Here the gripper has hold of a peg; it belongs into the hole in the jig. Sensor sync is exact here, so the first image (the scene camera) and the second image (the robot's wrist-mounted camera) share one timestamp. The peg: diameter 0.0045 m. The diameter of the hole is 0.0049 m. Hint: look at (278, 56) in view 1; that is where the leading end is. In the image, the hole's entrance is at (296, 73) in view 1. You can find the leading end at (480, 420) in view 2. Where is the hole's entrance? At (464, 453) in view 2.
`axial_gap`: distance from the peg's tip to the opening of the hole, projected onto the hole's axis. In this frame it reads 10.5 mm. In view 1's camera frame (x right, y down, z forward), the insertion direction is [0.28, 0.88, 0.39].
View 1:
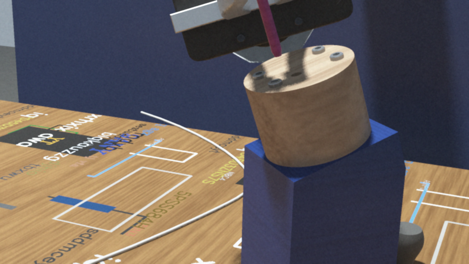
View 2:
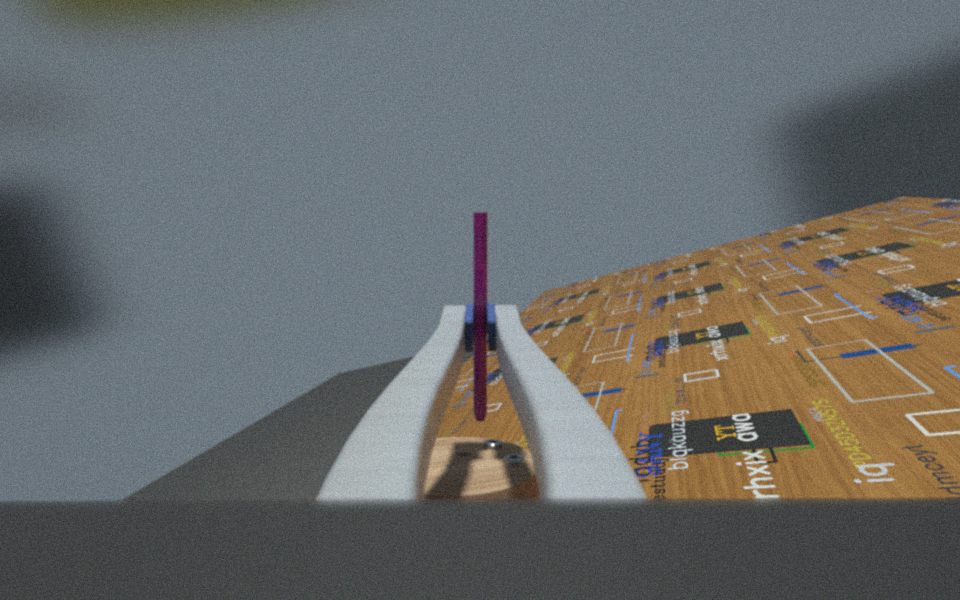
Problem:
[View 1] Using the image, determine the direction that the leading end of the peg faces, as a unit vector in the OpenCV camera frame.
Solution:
[0.29, 0.92, 0.28]
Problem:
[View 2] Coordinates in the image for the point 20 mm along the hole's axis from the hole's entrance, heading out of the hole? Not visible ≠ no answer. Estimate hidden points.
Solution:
(463, 392)
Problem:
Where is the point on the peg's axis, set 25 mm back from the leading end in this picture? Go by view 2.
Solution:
(480, 346)
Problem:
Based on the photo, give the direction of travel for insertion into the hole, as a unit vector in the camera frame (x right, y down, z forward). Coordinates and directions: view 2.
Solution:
[0.01, 1.00, -0.01]
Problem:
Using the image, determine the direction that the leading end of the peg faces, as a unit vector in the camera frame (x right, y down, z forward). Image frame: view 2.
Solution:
[0.00, 0.99, 0.11]
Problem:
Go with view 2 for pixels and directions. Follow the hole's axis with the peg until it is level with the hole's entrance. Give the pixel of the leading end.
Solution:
(480, 451)
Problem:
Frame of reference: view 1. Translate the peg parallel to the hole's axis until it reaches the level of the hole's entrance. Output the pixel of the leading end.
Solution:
(284, 78)
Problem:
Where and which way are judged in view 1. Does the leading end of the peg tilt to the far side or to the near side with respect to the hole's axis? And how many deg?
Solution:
near side, 7°
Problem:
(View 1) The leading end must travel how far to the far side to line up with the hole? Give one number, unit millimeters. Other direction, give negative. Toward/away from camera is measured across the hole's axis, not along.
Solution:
1.9
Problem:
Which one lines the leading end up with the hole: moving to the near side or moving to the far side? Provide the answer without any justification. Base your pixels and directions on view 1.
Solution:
far side
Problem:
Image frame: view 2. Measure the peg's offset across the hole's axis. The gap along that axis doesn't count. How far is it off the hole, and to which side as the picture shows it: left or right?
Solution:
5.4 mm to the right
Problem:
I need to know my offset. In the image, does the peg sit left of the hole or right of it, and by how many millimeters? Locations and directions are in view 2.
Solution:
Right of it, 5.4 mm
